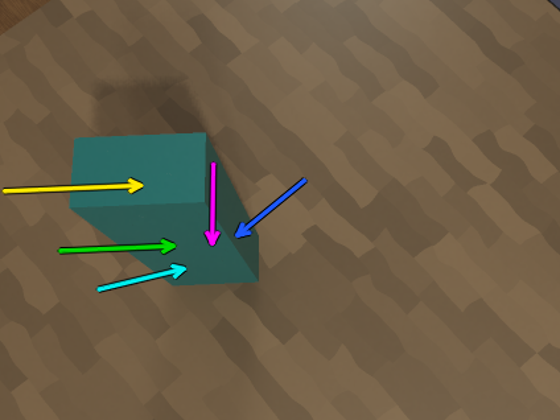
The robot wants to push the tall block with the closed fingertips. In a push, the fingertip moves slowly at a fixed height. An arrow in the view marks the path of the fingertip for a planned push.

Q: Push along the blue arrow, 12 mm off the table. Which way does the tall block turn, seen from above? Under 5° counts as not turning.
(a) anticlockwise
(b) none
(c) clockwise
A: c
